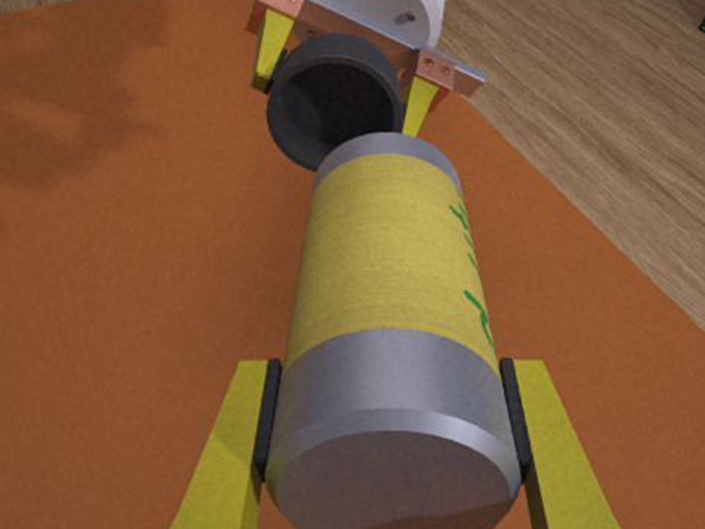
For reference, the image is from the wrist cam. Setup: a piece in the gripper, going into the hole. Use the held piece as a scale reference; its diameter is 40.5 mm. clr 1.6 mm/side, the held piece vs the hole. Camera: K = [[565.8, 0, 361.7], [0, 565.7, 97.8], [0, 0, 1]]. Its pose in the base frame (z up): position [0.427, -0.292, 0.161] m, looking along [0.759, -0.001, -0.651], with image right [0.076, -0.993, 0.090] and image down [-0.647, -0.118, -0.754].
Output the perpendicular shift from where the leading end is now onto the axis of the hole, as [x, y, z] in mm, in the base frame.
[-2.0, 17.5, -5.9]
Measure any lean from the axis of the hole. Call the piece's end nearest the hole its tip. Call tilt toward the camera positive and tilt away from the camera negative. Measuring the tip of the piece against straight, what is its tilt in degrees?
+2°
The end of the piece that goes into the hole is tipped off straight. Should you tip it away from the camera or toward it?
away
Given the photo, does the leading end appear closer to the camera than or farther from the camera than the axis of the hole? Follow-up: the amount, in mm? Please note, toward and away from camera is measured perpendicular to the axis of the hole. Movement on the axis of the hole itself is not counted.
Closer, 5.4 mm
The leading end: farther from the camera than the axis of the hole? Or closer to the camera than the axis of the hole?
Closer
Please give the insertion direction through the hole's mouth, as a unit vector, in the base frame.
[0.97, 0.03, -0.25]
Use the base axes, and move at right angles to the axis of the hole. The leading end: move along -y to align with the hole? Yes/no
No
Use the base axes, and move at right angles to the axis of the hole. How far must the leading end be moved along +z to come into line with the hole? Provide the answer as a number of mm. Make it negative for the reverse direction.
-5.9
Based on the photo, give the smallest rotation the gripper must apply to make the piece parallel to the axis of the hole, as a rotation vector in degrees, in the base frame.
[0, 2, 0]
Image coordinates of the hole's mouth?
(334, 118)
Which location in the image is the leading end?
(386, 190)
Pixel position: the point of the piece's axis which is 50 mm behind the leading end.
(389, 345)
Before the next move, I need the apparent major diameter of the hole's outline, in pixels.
120 px
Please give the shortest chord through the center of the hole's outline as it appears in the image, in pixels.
106 px
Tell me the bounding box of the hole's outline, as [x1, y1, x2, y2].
[273, 63, 394, 169]
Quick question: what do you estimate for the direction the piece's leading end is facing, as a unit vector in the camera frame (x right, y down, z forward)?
[0.02, -0.48, 0.88]
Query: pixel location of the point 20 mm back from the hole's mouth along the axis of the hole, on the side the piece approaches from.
(329, 147)
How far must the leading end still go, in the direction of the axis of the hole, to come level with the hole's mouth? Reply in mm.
50.4 mm
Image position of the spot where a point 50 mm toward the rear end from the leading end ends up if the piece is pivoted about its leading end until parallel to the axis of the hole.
(389, 338)
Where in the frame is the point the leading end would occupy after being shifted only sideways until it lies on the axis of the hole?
(321, 202)
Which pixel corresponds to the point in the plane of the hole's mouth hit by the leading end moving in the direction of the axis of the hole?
(384, 108)
